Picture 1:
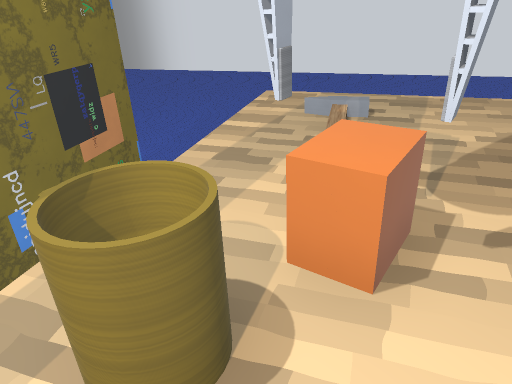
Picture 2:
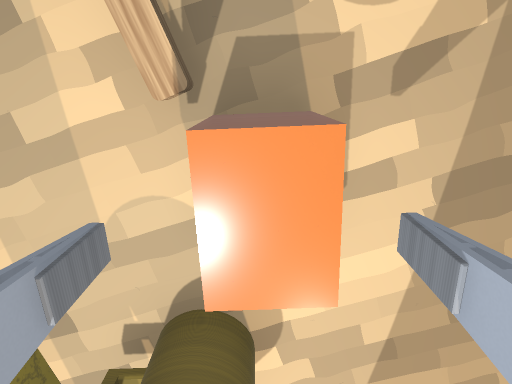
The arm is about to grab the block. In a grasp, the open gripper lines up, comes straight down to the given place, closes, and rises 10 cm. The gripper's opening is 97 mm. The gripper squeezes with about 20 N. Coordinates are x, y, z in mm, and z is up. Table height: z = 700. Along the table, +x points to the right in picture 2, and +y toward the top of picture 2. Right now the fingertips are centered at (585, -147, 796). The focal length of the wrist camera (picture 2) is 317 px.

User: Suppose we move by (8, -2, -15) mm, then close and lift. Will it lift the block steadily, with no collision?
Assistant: No.

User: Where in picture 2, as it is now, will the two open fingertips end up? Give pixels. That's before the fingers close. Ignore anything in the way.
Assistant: (147, 229) and (400, 221)

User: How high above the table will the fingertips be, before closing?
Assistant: 81 mm
